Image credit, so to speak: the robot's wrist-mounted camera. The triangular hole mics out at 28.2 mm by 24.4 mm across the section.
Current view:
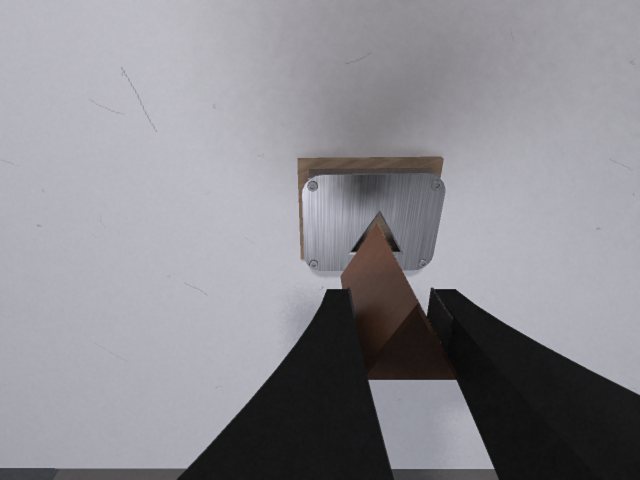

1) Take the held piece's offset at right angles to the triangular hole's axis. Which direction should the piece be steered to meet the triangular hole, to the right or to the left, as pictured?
It should be steered to the right.
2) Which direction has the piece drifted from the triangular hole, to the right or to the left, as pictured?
It has drifted to the left.
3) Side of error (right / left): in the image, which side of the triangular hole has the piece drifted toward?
Left
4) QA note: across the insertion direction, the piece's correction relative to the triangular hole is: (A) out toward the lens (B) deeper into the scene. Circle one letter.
B
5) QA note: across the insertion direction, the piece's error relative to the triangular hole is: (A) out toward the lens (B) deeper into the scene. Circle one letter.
A
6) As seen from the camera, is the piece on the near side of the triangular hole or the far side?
near
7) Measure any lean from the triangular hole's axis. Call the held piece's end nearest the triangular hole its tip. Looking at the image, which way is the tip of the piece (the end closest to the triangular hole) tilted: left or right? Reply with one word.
left
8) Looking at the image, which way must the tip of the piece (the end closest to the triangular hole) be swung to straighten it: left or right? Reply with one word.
right
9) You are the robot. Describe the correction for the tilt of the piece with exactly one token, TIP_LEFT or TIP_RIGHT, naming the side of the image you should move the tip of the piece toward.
TIP_RIGHT
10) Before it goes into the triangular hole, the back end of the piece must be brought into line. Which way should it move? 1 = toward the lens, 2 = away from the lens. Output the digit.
2
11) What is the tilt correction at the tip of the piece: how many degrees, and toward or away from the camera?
7° toward the camera
